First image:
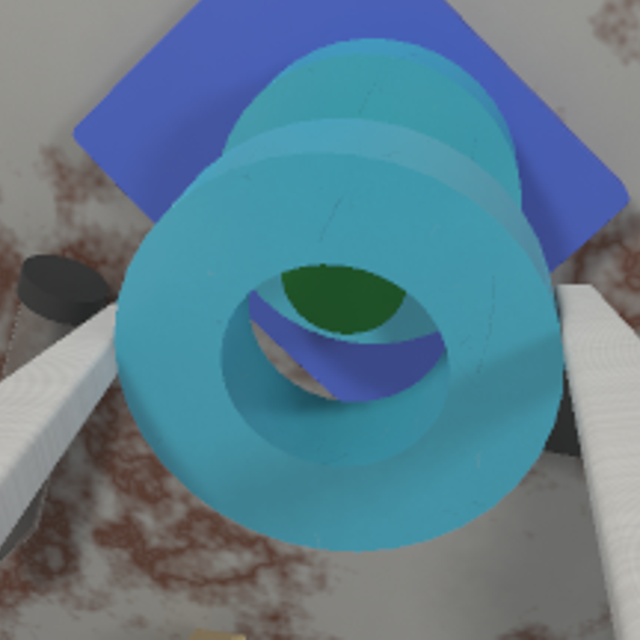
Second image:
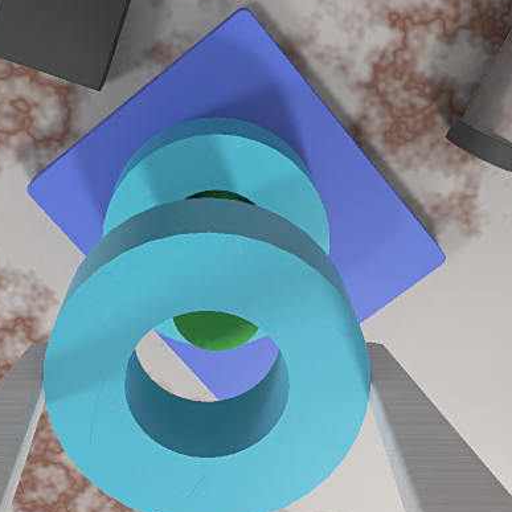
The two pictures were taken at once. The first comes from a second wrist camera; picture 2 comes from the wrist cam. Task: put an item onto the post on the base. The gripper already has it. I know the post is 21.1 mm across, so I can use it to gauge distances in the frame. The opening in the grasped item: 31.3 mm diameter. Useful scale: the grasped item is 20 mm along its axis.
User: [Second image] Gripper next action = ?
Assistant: It's lined up and straight, so push it straight on.
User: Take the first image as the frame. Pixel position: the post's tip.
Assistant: [343, 277]
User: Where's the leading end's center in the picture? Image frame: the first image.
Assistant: [349, 312]
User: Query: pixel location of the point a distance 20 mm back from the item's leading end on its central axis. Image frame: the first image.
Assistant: [334, 370]
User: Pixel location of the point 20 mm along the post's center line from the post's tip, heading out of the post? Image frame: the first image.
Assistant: [328, 325]
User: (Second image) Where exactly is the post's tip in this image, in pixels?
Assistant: [217, 309]
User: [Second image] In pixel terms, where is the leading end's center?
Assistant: [207, 336]
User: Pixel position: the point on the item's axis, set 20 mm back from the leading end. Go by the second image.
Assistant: [206, 386]
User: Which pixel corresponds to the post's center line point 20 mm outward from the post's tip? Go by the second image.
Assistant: [219, 352]
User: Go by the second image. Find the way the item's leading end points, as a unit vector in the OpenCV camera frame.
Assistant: [0.00, -0.27, 0.96]
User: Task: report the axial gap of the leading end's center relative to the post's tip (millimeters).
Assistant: 14.0 mm
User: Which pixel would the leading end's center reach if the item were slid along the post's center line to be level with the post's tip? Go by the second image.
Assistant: [207, 307]
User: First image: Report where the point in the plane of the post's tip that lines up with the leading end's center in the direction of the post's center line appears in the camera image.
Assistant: [358, 279]
